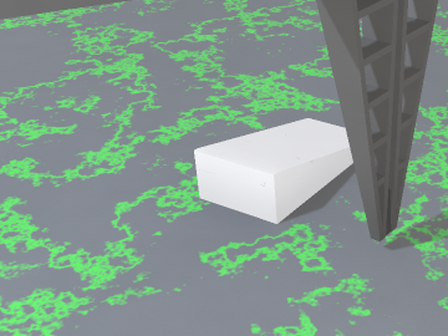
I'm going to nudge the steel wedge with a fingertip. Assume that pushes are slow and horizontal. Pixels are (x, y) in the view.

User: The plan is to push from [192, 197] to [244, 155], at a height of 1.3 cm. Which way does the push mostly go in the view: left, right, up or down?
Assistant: right

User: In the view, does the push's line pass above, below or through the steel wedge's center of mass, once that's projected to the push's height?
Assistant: Above it

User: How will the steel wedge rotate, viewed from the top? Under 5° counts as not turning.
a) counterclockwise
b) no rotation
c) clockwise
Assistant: c
